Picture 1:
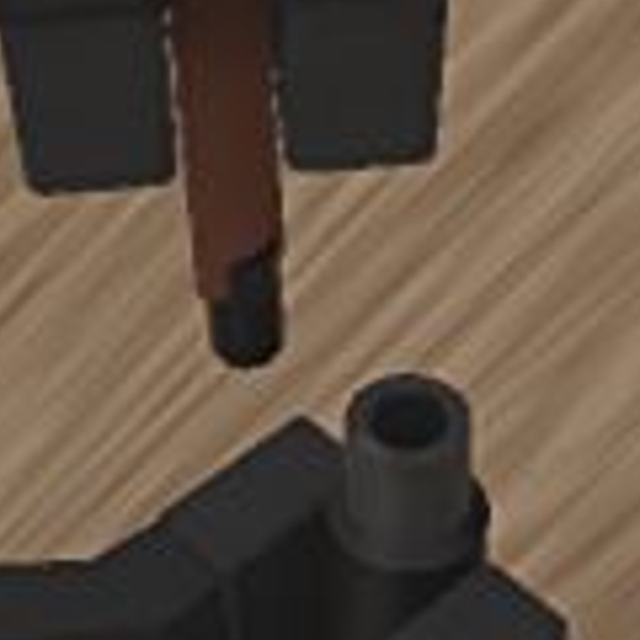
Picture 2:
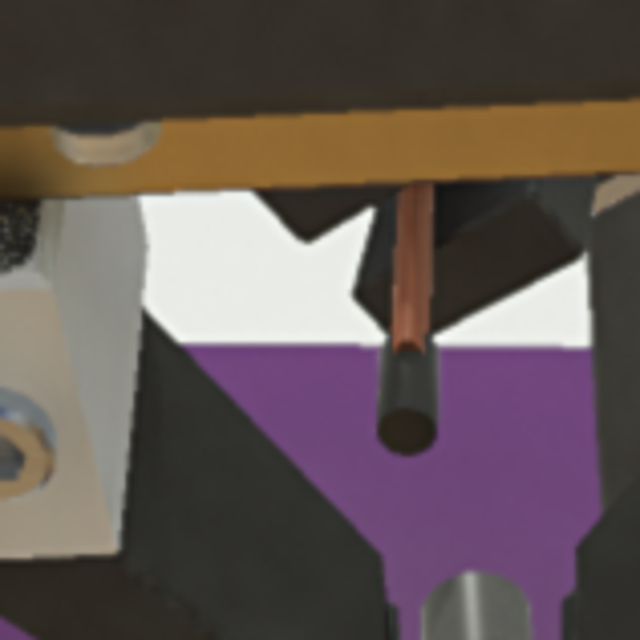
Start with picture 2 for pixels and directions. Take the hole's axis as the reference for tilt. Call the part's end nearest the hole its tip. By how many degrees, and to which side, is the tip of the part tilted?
3° to the left
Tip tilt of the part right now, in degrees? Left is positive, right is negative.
+3°
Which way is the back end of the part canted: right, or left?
It's canted right.
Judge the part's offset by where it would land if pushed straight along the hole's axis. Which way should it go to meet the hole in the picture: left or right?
Right
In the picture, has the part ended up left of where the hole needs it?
Yes
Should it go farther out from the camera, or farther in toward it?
Farther out from the camera, 10.6 mm.
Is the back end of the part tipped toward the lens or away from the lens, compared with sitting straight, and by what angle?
Toward the lens, 4°
